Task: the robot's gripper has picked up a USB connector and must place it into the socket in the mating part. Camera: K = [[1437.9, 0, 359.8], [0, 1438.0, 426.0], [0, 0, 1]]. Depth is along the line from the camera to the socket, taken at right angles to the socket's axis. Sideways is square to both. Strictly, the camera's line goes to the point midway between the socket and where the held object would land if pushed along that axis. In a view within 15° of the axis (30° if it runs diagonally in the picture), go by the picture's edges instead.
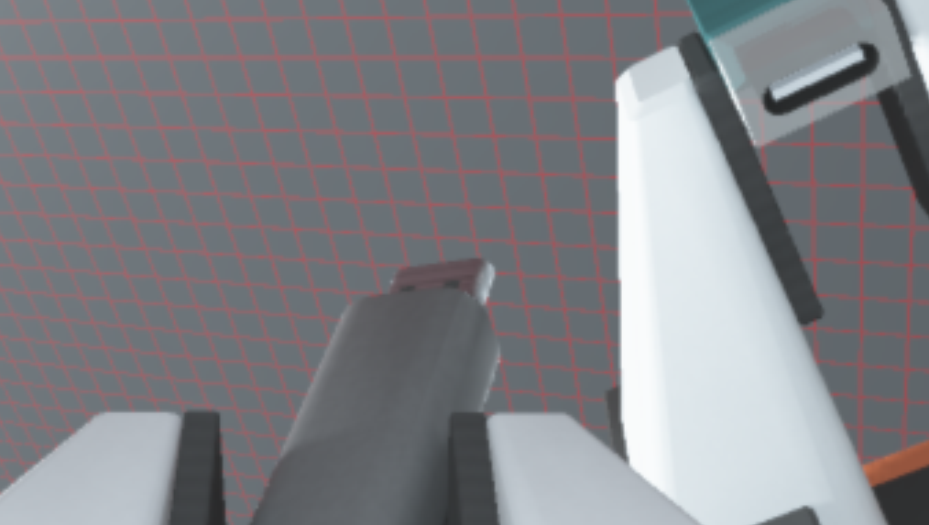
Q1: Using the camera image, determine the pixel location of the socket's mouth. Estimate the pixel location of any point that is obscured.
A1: (820, 79)
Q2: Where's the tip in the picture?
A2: (444, 273)
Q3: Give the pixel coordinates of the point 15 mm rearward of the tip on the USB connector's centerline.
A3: (394, 405)
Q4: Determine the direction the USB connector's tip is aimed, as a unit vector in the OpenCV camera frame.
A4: [0.28, -0.69, 0.67]
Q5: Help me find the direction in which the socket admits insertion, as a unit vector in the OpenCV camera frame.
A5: [0.01, -0.59, 0.80]
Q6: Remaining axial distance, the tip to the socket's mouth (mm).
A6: 1.4 mm
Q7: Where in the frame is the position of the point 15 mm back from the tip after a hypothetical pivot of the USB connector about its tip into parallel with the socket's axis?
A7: (453, 383)
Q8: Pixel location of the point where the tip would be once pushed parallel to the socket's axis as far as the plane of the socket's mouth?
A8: (443, 264)
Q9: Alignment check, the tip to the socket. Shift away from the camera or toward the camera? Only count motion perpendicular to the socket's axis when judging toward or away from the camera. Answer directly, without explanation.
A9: Toward
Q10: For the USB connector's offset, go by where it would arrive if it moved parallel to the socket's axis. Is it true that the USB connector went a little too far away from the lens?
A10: Yes
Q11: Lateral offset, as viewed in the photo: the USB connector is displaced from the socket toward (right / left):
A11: Left
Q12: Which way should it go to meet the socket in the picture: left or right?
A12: Right
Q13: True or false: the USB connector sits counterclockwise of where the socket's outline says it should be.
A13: False.
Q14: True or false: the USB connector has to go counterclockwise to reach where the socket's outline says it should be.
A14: True.
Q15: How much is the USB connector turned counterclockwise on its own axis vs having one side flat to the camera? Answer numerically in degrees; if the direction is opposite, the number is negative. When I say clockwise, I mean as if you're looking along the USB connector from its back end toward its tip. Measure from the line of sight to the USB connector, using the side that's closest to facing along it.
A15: 35.3
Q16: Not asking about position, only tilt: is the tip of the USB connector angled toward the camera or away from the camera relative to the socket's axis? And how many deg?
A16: Toward, 3.2°
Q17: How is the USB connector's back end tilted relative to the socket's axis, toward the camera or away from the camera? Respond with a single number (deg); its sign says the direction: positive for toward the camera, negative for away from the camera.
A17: -3.2
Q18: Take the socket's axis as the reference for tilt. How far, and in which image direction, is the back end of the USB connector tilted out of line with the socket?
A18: 18.0° to the left
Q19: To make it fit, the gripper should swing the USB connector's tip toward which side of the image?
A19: Left
